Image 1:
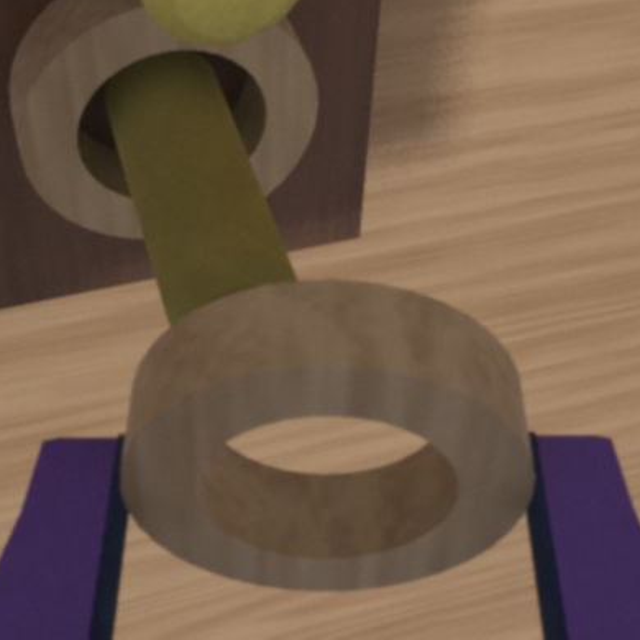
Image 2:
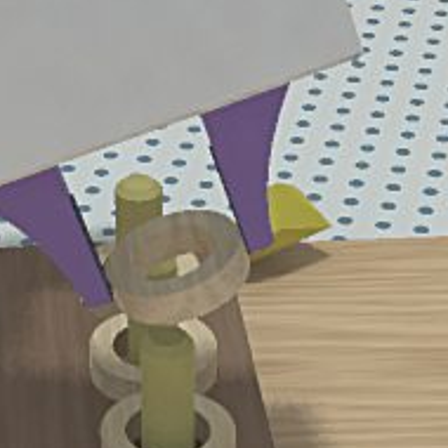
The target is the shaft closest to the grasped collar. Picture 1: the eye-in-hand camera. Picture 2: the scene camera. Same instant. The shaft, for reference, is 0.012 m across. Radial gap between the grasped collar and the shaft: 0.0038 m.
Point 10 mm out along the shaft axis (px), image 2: (167, 298)
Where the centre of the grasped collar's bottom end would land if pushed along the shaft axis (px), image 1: (281, 288)
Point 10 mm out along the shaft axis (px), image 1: (269, 406)
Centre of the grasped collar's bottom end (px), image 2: (183, 280)
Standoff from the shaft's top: 13 mm

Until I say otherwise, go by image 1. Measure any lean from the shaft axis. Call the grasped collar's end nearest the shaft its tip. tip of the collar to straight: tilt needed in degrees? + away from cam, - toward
-4°

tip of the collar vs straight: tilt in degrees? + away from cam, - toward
+4°
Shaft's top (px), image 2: (167, 336)
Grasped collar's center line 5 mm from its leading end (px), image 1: (327, 459)
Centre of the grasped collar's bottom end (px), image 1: (326, 406)
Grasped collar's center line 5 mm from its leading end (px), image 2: (176, 262)

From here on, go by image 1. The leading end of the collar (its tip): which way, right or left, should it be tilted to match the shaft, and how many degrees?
Left, 17°

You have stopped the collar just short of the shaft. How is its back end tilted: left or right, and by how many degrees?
Left, 17°
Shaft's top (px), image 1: (238, 316)
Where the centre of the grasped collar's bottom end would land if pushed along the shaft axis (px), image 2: (183, 328)

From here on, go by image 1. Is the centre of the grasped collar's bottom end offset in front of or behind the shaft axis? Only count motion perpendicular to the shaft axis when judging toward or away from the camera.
In front

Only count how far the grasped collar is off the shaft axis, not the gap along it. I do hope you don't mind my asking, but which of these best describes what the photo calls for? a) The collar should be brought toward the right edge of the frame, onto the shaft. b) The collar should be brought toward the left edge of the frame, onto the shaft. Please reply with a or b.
b

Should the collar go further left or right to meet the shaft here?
left
